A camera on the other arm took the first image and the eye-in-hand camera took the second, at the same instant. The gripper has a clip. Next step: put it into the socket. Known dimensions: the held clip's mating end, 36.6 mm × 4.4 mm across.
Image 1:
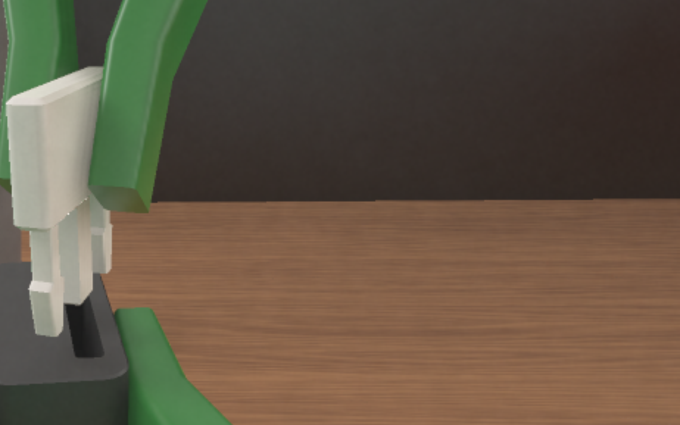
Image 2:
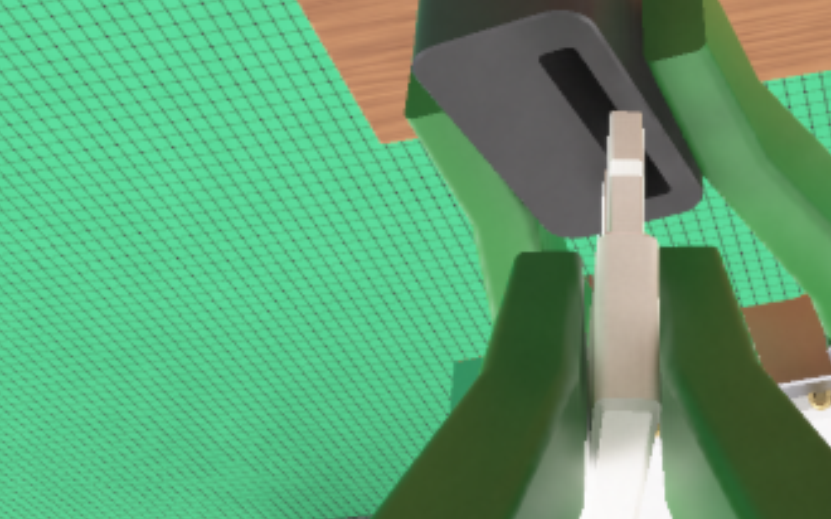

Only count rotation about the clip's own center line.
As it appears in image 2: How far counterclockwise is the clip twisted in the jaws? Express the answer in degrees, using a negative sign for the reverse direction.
-5

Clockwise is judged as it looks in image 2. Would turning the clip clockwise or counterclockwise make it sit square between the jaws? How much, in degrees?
Counterclockwise, 5 degrees

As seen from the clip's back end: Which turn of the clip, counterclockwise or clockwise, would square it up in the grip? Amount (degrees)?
Counterclockwise, 5 degrees
